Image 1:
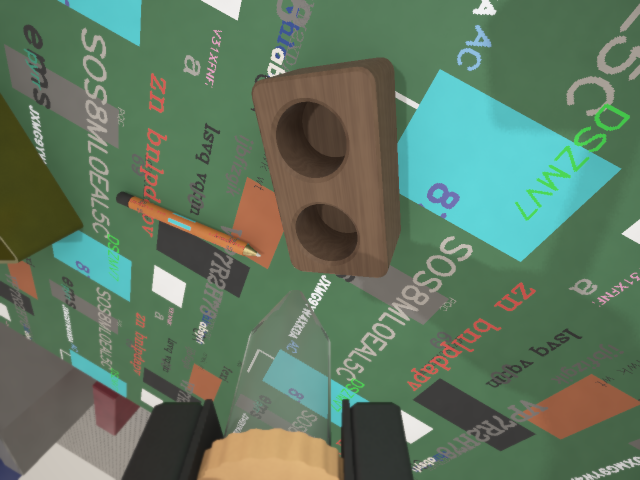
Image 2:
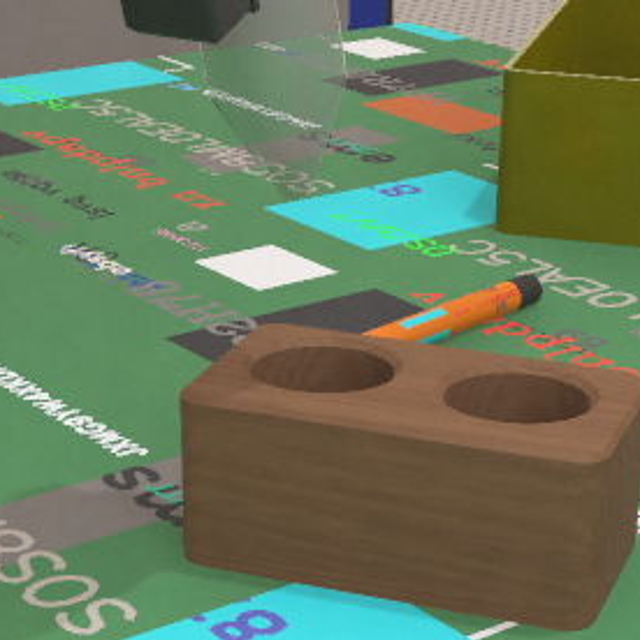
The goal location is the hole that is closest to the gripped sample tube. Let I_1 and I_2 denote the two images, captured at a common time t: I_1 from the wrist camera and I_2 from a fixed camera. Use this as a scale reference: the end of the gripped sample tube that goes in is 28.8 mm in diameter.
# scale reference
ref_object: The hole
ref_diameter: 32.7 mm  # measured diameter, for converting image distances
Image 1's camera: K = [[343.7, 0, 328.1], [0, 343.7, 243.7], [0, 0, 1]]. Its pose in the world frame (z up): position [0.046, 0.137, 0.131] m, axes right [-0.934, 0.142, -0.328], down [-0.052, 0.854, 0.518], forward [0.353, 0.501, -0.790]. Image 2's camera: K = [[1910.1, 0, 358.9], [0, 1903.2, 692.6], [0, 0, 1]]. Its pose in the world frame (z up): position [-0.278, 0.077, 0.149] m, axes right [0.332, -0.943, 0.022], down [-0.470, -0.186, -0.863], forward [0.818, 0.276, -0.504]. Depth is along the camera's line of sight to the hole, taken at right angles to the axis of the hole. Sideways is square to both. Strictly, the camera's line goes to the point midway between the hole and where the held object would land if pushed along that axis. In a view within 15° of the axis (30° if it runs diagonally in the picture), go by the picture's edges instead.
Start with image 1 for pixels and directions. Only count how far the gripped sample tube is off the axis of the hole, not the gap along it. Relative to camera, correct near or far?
Near

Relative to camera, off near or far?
Far

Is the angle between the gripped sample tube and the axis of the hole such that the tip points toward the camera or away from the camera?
Away

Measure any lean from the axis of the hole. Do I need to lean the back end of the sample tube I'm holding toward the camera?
No.

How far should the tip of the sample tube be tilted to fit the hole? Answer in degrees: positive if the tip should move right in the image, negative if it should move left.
+17°
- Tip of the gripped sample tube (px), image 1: (295, 296)
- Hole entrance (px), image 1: (324, 235)
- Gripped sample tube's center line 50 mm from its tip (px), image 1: (281, 411)
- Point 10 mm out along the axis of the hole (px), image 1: (317, 246)
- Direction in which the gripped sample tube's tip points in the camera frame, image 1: [0.00, -0.54, 0.84]
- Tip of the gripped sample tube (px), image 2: (296, 190)
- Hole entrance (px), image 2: (323, 363)
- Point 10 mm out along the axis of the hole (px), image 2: (323, 321)
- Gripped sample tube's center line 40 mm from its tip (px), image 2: (266, 19)
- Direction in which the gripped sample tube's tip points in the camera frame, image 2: [0.12, 0.67, 0.73]
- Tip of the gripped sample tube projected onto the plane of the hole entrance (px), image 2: (295, 359)
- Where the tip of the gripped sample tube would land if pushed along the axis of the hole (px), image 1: (326, 247)
